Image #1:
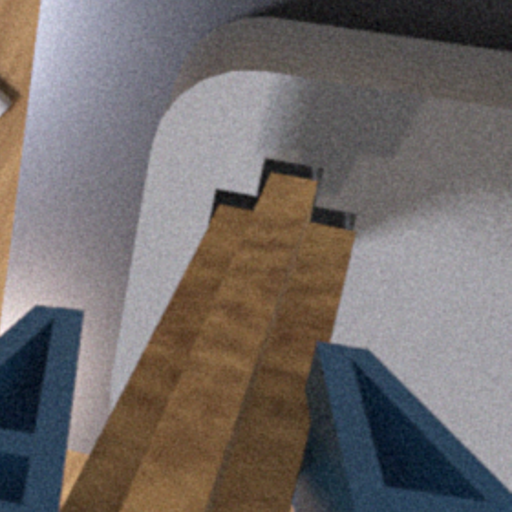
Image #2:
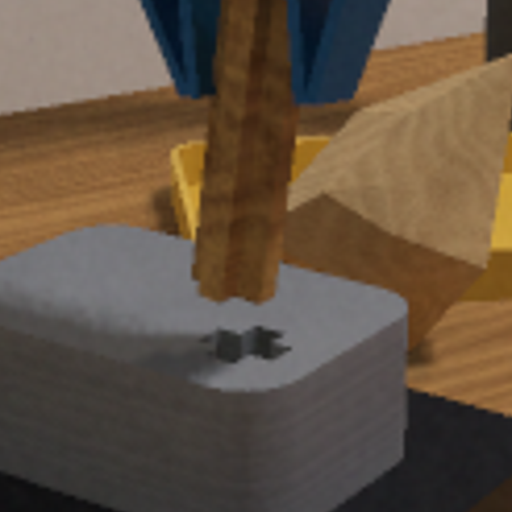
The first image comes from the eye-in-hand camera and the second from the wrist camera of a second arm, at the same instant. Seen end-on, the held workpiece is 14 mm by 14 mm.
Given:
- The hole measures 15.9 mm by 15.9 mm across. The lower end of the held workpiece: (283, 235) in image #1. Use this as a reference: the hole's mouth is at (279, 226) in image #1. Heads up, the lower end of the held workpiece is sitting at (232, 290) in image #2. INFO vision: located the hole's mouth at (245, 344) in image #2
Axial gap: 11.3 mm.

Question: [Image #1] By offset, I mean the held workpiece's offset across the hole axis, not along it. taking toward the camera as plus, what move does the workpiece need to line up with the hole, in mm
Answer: -3.4 mm

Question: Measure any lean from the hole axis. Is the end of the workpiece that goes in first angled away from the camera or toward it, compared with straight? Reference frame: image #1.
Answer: toward

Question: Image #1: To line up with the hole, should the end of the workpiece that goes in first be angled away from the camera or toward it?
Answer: away

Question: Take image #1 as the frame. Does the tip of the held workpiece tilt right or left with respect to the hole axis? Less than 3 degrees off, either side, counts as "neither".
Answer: Right

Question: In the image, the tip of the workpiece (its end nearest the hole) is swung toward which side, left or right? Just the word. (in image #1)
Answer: right
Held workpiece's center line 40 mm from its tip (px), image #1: (207, 440)
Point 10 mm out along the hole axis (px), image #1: (278, 260)
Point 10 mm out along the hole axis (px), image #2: (244, 291)
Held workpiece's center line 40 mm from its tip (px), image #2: (260, 61)
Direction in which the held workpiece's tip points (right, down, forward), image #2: [-0.17, 0.86, 0.48]
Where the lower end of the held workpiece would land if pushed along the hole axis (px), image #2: (234, 350)
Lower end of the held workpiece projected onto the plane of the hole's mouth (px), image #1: (284, 199)

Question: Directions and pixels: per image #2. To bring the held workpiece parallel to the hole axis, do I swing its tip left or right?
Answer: Right

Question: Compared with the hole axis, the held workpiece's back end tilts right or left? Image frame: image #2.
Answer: Right
